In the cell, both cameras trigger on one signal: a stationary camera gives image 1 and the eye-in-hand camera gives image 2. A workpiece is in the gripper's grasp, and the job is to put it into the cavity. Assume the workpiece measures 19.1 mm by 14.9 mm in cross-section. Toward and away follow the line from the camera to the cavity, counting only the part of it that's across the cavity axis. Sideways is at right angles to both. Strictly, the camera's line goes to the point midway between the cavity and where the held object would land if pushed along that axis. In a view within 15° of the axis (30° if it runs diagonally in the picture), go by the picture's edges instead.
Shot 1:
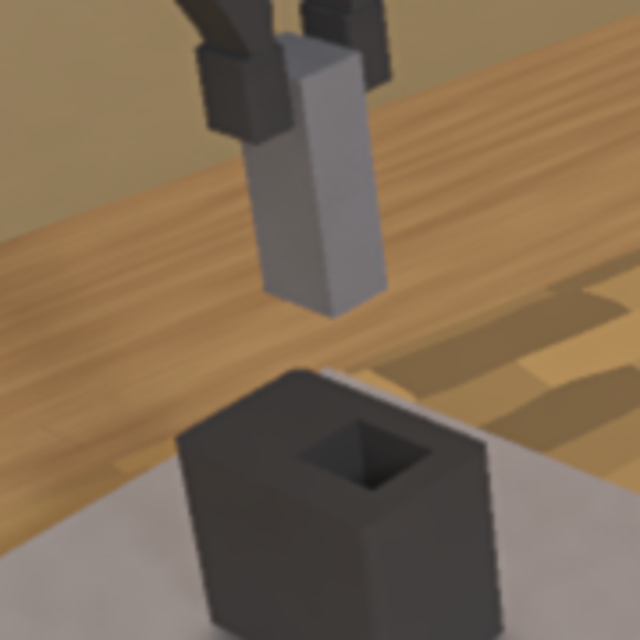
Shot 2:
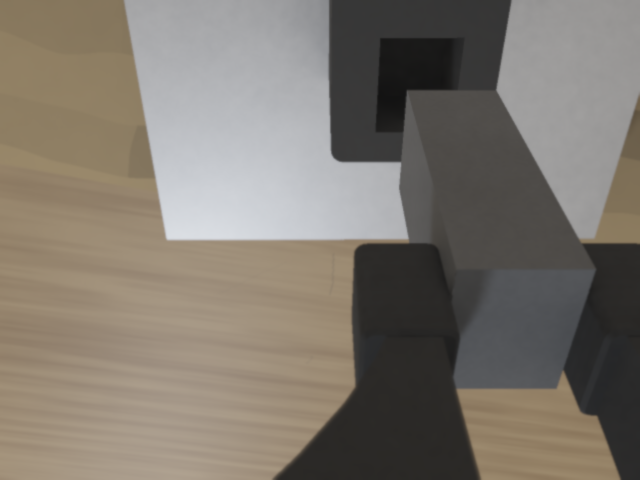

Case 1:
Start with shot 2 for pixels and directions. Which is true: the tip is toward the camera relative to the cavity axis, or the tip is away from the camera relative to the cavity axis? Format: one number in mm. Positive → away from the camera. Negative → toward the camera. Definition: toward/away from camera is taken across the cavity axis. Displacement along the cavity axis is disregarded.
-4.5

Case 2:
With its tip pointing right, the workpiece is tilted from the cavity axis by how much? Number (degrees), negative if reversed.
0

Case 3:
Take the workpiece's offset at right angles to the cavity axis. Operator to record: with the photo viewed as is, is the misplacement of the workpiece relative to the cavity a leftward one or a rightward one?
Rightward

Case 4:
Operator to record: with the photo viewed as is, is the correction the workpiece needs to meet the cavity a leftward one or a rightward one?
Leftward

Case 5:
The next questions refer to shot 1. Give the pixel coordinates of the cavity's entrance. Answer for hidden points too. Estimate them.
(364, 454)

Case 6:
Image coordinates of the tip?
(326, 291)

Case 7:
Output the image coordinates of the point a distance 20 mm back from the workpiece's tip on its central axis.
(313, 195)

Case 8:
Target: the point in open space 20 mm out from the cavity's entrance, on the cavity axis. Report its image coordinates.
(353, 367)

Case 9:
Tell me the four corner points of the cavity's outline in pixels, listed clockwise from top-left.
(294, 456), (356, 418), (435, 451), (373, 491)

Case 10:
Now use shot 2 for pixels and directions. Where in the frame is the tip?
(445, 141)

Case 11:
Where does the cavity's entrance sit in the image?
(417, 87)

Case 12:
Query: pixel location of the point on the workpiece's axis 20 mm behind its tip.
(466, 203)

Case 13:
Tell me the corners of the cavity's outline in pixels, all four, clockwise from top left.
(380, 37), (464, 37), (452, 132), (375, 132)

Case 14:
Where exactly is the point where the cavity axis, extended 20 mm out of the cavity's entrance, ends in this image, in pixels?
(430, 127)

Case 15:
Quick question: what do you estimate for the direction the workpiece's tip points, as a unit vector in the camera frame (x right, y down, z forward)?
[0.00, -0.59, 0.81]

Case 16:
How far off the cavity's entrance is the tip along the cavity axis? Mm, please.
35.5 mm

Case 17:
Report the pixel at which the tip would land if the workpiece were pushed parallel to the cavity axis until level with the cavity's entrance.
(419, 66)

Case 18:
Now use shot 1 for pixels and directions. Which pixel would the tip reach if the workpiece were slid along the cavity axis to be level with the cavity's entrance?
(347, 446)
